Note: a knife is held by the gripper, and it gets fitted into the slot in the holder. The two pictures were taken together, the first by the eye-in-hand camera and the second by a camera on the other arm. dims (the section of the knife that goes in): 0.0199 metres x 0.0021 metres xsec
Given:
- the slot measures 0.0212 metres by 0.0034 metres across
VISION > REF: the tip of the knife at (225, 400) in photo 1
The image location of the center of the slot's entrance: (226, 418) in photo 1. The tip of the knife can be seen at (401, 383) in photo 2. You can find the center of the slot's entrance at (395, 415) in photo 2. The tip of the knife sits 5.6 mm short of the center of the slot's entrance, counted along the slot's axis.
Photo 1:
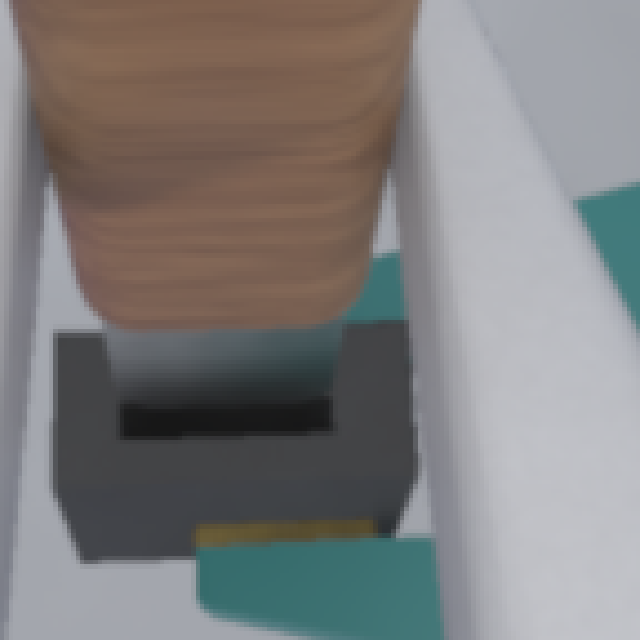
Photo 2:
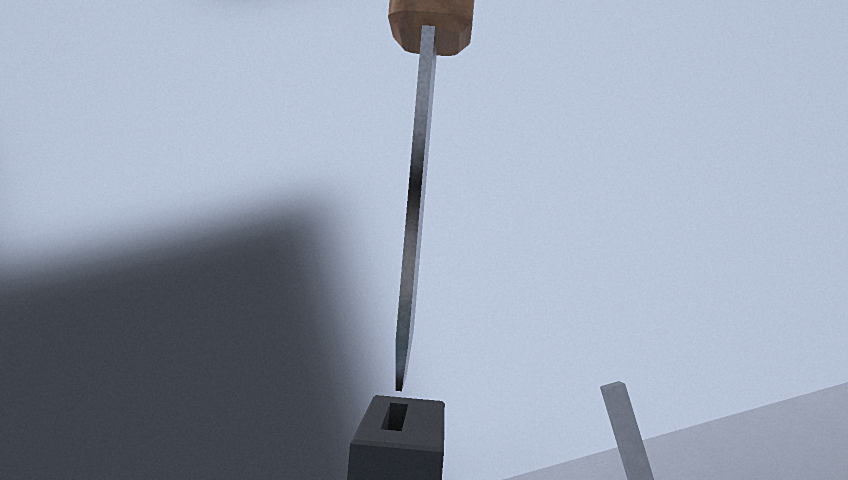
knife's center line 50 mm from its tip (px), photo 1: (222, 264)
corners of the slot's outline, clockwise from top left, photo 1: (118, 402), (332, 395), (335, 433), (118, 441)
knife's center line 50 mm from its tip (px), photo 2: (425, 93)
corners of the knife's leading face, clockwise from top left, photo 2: (400, 376), (406, 377), (401, 391), (395, 390)
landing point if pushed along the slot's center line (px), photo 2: (398, 416)
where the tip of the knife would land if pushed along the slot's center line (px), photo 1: (225, 412)
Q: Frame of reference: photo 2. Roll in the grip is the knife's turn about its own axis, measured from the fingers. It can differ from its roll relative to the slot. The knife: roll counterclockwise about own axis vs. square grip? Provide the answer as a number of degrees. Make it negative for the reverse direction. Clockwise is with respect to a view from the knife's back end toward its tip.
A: 0.8
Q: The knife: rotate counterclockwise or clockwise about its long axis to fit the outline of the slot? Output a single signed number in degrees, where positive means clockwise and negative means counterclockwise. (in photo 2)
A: 0.0
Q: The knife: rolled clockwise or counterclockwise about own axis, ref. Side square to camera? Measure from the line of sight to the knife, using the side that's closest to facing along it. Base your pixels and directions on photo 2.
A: clockwise
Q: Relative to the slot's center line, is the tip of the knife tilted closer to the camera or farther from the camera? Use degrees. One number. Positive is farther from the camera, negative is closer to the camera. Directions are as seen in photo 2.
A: -0.2
